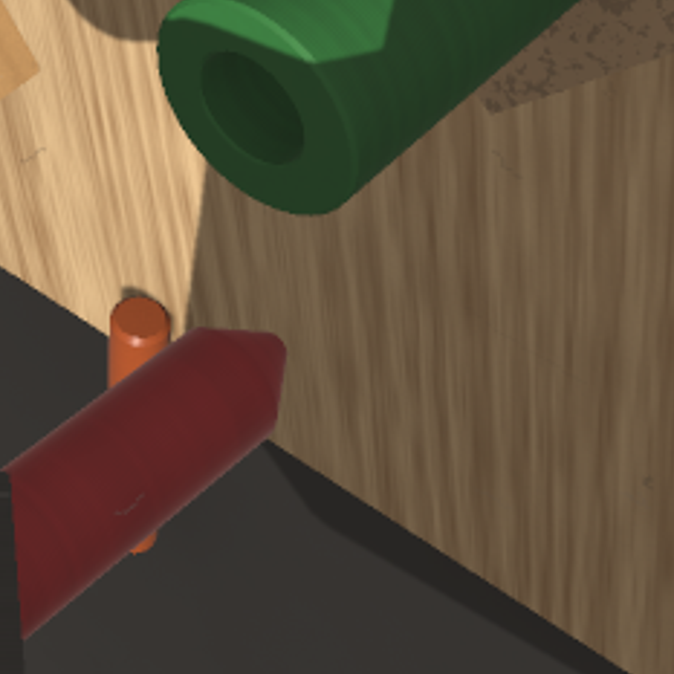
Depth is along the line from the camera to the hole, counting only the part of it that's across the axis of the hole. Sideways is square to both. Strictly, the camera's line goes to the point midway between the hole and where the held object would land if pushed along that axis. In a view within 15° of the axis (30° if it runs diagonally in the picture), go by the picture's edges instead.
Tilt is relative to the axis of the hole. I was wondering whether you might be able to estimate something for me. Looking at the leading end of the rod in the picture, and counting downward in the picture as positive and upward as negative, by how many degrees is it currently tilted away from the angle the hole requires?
+3.4°

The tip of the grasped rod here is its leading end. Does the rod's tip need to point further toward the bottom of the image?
No

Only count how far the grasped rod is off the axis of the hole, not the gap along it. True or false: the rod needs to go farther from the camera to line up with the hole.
True

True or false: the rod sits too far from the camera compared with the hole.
False

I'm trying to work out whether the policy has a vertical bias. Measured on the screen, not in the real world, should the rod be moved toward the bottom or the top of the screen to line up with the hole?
Top

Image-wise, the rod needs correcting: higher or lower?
Higher

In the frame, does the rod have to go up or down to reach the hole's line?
It has to go up in the frame.

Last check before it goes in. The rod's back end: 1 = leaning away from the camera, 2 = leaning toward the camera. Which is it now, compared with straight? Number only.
2
